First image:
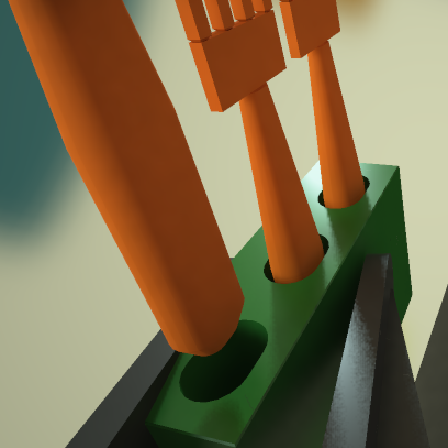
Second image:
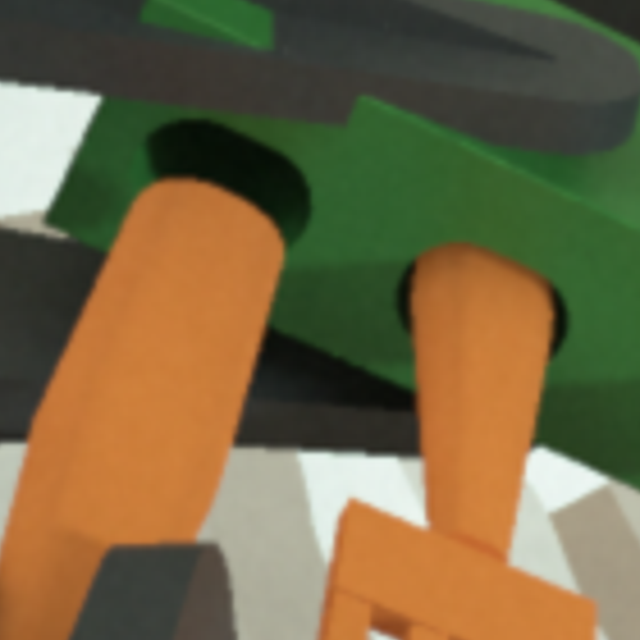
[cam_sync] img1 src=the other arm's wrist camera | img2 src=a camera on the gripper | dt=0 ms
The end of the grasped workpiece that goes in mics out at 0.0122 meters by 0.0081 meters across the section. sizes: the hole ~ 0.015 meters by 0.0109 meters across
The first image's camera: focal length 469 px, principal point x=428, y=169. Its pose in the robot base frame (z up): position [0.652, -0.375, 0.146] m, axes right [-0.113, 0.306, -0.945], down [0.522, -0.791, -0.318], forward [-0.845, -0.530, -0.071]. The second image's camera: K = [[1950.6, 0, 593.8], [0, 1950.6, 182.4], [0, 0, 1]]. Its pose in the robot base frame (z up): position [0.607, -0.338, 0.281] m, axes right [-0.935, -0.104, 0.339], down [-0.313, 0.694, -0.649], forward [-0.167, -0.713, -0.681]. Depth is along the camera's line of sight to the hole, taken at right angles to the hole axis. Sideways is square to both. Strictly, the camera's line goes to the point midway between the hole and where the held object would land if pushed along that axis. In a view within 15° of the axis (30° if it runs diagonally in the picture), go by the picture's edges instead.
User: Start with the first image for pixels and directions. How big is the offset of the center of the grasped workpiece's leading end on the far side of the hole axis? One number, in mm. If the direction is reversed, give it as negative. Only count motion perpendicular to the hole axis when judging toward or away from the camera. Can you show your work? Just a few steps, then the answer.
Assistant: The first image: leading end at x=216, y=335, hole at x=225, y=357
The second image: leading end at x=213, y=216, hole at x=221, y=191
Let g be the gap along the axis, d the offset away from the first image's camera, and s the offset to the right in the first image
s ≈ 0.0 mm
In the first image it looks 3.6 mm out along the axis: 0.69 g + 0.72 d = 3.6
In the second image it looks 2.1 mm out along the axis: 0.44 g - 0.63 d + 0.64 s = 2.1
Solving: g = 5.0 mm, d = 0.2 mm
Answer: 0.2
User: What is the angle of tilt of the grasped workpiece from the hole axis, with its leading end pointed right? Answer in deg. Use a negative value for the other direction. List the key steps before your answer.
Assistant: Leading end at x=216, y=335
30 mm back along its center line: x=142, y=167
If it were straight, that would be at x=142, y=166
The difference has a component of 0.7 px left
At about 9.66 px/mm, that's 0.7 / 9.66 = 0.1 mm
Its back end leans asin(0.1 / 30) = 0° that way
Answer: 0
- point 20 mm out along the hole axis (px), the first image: x=184, y=262
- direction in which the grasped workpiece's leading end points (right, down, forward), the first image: [0.06, 0.85, 0.52]
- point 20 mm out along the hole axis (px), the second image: x=180, y=306
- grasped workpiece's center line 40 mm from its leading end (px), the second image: x=111, y=499
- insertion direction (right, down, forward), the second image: [-0.03, -0.41, 0.91]
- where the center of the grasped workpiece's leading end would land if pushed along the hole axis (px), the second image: x=223, y=190
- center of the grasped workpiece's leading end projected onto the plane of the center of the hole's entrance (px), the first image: x=225, y=356
